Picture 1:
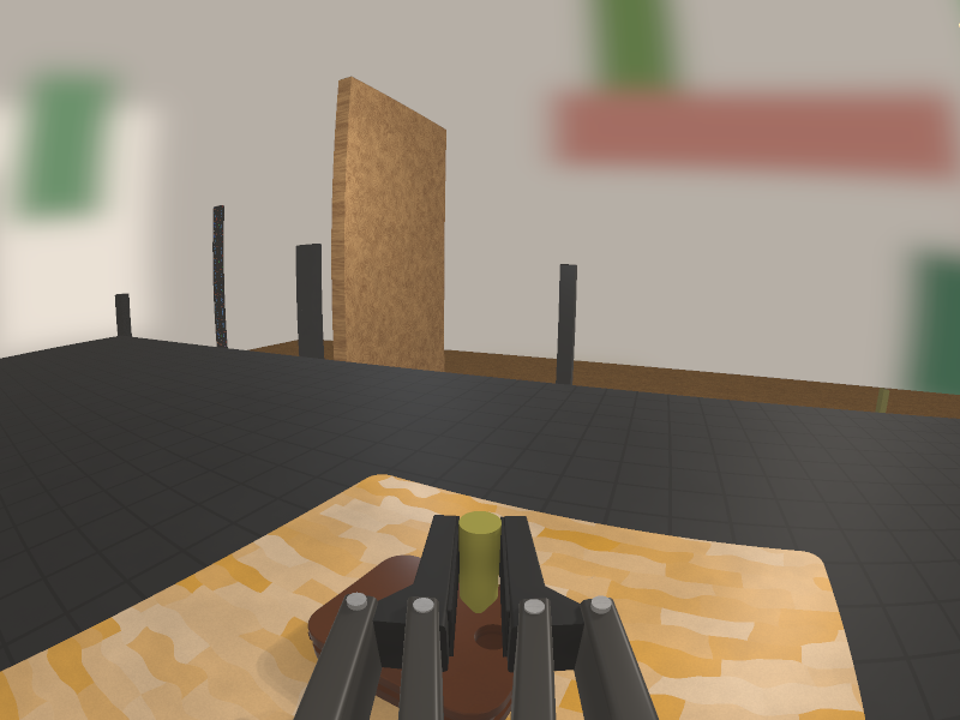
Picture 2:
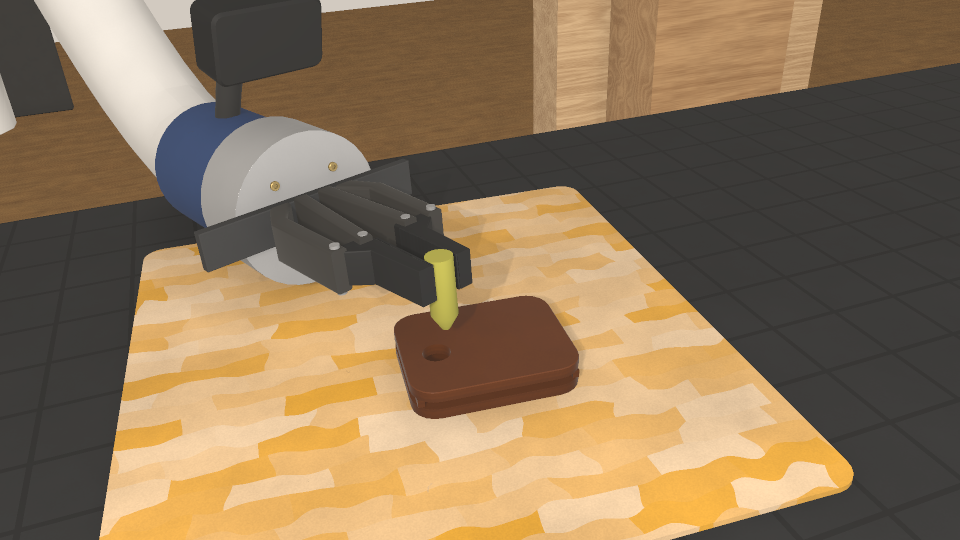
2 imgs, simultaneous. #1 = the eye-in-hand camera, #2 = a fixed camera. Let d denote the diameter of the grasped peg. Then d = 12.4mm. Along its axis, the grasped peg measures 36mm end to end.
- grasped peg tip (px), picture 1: [478, 609]
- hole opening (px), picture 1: [493, 636]
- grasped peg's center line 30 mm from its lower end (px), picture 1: [479, 539]
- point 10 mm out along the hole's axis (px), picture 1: [493, 616]
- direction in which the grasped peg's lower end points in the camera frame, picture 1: [-0.02, 0.97, 0.23]
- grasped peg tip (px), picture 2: [446, 327]
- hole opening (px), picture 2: [436, 352]
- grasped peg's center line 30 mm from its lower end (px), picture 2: [439, 268]
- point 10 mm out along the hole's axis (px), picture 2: [435, 334]
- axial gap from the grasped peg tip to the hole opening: 0.0118 m
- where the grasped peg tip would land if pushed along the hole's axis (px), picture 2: [447, 349]
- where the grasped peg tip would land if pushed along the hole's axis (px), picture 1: [478, 633]

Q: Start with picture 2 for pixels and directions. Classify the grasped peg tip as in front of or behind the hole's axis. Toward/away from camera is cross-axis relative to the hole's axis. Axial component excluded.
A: behind

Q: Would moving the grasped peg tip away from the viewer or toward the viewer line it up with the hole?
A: toward

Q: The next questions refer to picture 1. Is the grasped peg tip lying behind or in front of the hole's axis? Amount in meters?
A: behind, 0.0015 m
